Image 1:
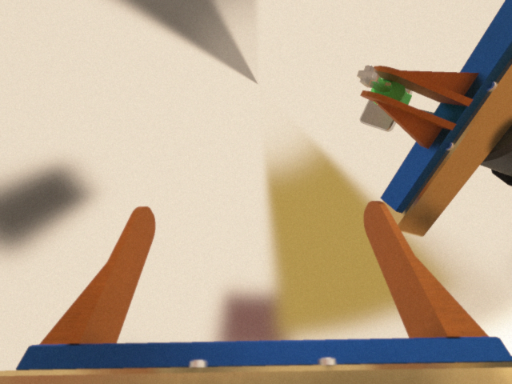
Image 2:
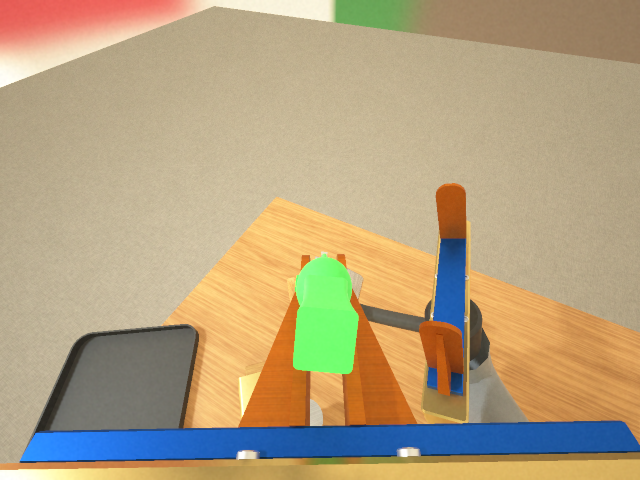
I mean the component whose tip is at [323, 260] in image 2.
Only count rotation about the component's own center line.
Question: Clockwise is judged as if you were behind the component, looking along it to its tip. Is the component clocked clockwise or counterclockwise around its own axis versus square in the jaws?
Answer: Clockwise
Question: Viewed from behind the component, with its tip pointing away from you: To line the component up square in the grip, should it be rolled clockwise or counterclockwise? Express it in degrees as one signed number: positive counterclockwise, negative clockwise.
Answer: 6.8
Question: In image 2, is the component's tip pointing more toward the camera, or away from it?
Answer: Away
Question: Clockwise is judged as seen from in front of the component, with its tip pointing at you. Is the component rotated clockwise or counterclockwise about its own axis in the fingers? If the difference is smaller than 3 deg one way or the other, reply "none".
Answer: Counterclockwise
